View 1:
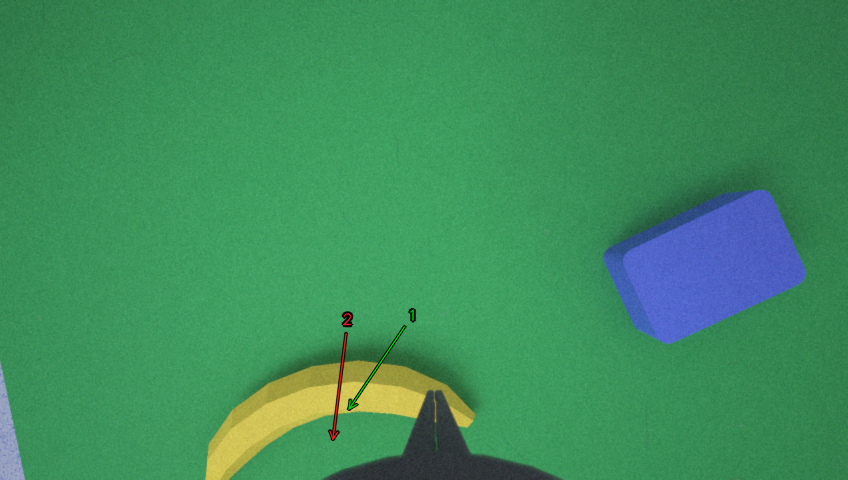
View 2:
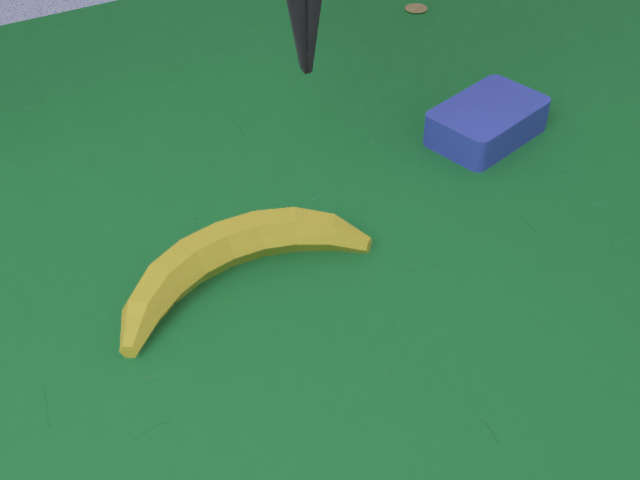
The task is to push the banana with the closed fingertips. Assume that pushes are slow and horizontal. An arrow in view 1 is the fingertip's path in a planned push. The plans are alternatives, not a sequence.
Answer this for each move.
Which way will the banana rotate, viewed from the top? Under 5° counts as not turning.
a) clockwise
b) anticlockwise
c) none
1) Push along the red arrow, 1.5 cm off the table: a
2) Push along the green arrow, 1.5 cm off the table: a
